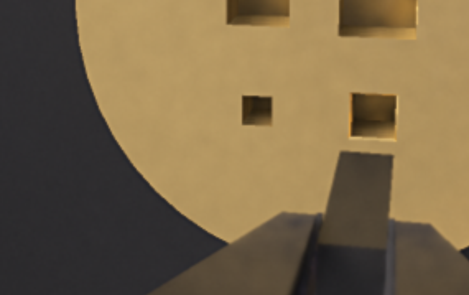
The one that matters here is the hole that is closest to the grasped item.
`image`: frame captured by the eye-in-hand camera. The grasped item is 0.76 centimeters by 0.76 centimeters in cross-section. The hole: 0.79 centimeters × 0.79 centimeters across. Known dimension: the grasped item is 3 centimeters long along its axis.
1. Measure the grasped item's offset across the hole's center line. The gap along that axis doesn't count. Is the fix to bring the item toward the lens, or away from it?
Away from the lens, 1 mm.
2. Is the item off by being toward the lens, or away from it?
Toward the lens, 1 mm.
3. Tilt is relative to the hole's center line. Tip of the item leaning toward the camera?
Yes
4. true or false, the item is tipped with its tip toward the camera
true
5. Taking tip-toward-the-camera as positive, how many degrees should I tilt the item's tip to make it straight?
-2 degrees
